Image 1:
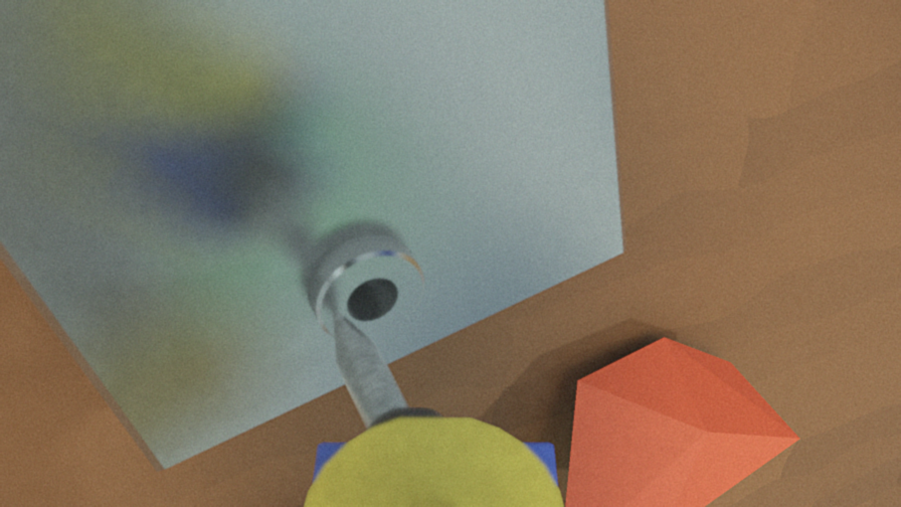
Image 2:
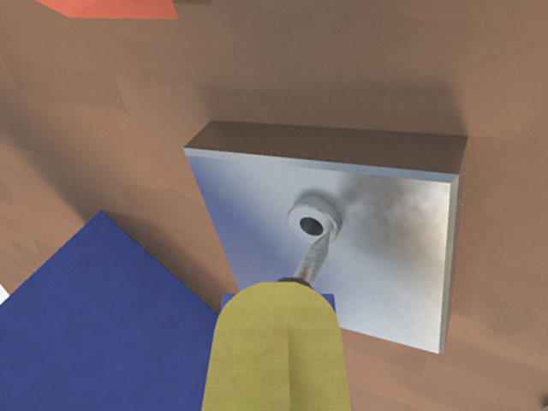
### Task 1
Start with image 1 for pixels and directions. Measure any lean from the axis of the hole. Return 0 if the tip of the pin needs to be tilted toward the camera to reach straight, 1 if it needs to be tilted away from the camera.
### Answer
1
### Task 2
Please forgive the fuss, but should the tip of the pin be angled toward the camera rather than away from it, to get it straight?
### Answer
No
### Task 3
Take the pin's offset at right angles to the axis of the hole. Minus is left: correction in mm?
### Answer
3.9 mm
